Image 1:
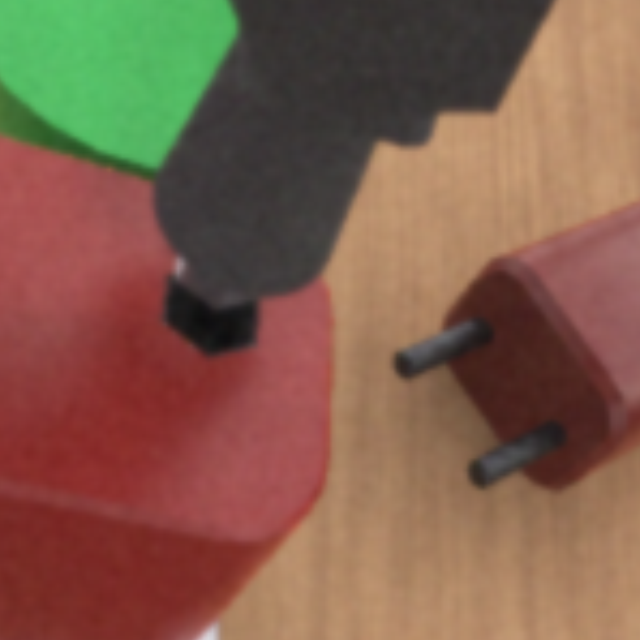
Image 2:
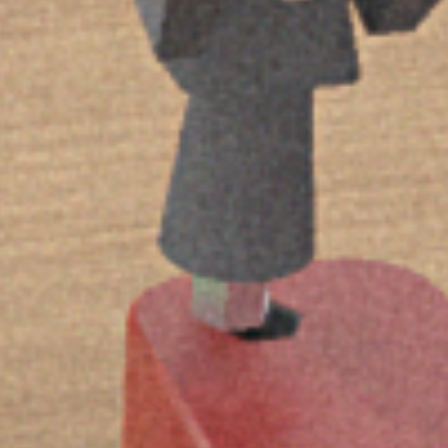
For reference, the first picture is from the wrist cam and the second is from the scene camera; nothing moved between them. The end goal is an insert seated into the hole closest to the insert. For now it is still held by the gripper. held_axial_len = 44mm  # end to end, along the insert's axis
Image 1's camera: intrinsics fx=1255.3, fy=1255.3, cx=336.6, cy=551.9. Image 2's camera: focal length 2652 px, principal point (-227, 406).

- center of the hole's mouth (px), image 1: (212, 310)
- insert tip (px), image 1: (217, 271)
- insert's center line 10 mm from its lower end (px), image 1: (256, 191)
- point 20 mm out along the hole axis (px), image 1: (304, 141)
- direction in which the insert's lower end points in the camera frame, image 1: [-0.36, 0.39, 0.84]
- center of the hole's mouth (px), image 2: (257, 319)
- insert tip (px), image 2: (229, 311)
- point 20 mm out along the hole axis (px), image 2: (271, 129)
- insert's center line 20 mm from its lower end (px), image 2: (248, 122)
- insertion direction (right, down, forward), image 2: [0.03, 0.85, 0.52]
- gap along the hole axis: 0.14 cm
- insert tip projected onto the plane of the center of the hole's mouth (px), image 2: (228, 323)
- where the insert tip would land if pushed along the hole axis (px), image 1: (212, 281)
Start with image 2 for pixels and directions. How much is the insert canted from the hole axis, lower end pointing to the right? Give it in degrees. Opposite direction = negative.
-2
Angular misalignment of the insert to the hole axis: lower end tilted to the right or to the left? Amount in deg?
2° left
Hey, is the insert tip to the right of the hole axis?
no
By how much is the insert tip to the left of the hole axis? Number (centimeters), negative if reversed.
0.27
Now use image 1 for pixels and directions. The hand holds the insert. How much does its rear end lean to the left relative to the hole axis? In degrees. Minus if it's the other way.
1
